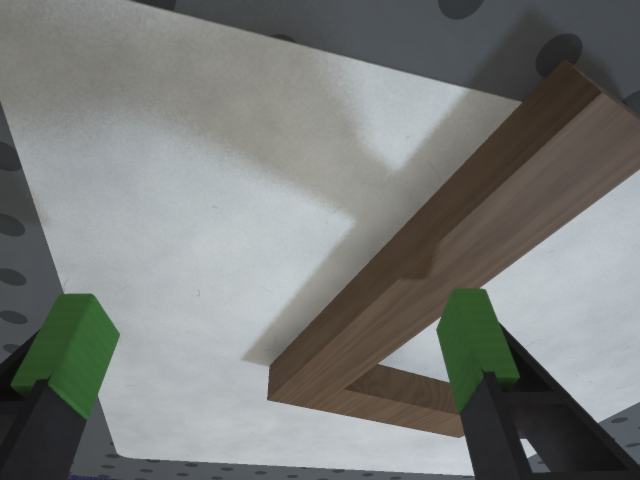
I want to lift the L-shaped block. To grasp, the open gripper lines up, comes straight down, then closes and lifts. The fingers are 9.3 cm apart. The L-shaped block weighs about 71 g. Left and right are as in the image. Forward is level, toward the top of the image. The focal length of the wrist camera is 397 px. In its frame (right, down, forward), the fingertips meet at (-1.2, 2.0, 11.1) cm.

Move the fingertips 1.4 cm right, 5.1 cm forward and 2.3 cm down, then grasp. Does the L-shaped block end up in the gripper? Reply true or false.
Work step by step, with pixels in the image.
Open fingertips: (123, 101) and (529, 100)
Their height above the table: 0.8 cm
Way in: a finger hits the L-shaped block at (565, 157).
Answer: false
